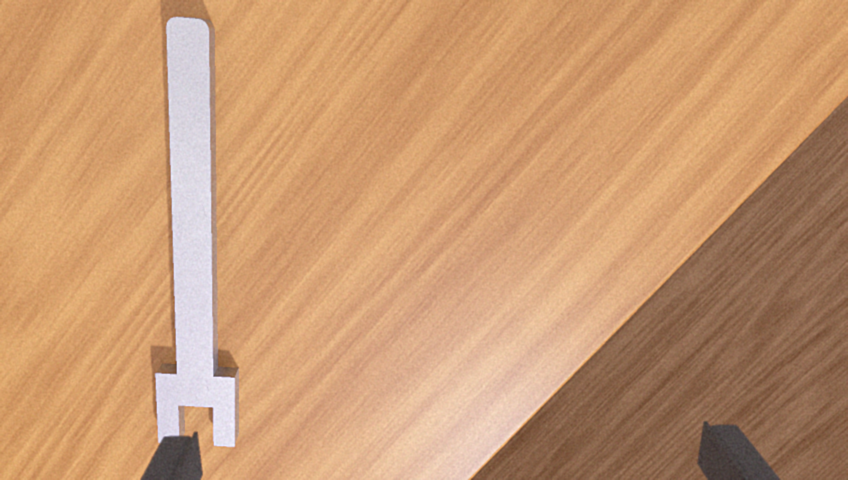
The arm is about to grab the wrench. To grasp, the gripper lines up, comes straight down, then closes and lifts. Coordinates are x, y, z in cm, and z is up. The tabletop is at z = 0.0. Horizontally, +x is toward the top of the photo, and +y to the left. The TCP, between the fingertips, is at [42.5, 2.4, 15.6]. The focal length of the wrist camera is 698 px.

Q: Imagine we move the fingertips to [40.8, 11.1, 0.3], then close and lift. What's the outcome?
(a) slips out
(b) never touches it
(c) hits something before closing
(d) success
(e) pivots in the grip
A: d

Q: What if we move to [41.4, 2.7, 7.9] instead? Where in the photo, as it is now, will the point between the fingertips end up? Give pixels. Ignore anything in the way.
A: [427, 327]

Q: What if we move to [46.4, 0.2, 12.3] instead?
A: [541, 217]
